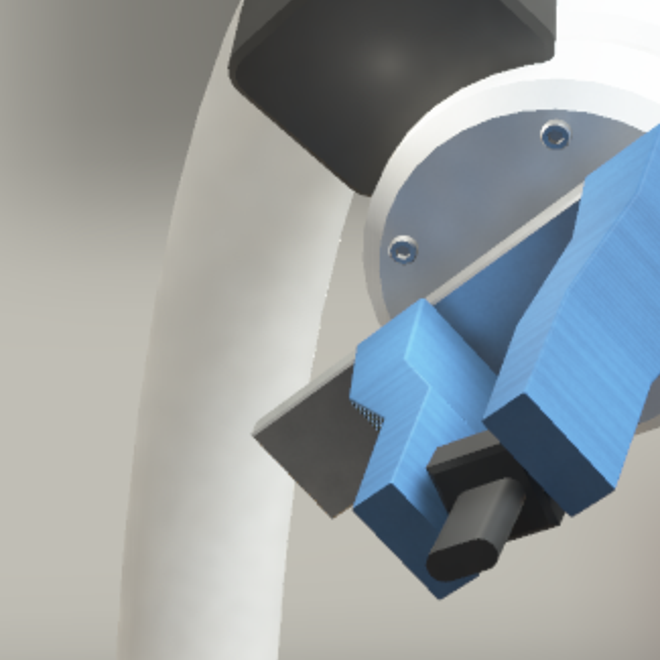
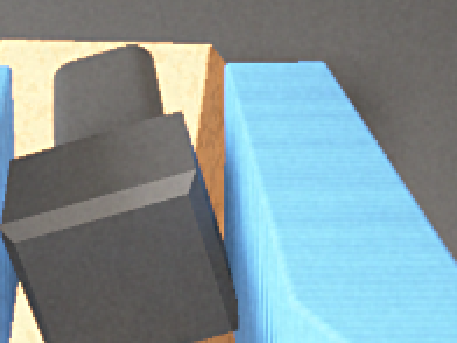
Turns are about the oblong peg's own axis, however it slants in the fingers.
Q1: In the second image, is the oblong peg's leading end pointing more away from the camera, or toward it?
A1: Away
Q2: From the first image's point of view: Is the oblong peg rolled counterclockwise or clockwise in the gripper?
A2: Clockwise
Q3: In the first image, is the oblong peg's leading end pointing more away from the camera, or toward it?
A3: Toward
